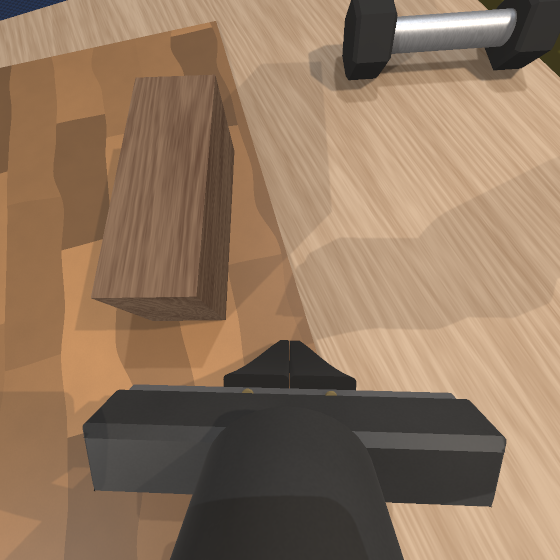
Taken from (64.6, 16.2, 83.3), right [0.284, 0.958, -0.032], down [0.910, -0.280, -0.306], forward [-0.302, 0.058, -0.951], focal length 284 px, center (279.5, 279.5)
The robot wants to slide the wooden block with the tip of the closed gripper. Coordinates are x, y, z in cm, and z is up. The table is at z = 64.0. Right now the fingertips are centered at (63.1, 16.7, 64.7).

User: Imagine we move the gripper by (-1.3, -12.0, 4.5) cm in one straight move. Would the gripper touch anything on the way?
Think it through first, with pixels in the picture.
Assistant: Path of the gripper's tip: (289, 346) to (41, 385)
Height above the table: 0.7 cm to 5.2 cm
Nothing is in the way.
Answer: No.

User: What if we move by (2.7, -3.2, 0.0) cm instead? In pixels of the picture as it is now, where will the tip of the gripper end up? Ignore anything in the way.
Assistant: (252, 405)

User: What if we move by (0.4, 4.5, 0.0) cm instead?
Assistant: (359, 332)
